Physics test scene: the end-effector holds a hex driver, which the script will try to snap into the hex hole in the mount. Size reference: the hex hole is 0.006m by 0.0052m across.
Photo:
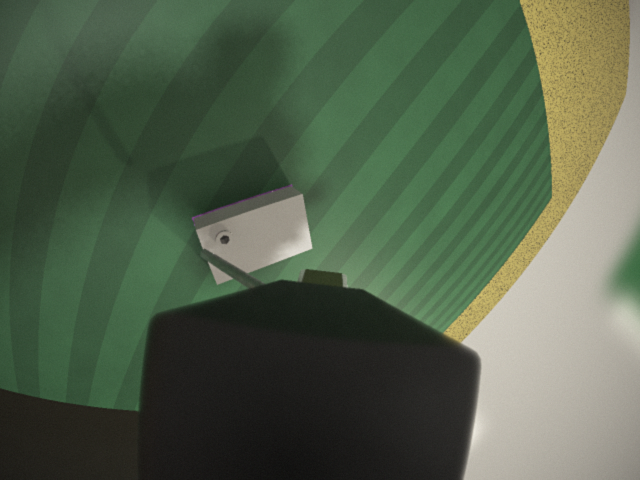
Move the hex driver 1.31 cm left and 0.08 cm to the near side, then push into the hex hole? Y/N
No. That move goes the wrong way. Tilt the hex driver's tail end 22° left, pivoting on its tip. Turn it 20° counterclockwise, as seen from its tail end. Shift the hex driver 1.31 cm right and 0.08 cm to the near side. Then slide it straight in.
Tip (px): (204, 253)
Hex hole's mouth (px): (224, 239)
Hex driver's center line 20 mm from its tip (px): (223, 265)
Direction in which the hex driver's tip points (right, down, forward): [-0.75, -0.26, 0.61]
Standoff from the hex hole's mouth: 0.59 cm
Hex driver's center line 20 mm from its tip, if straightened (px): (208, 271)
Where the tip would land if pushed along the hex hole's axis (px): (203, 248)
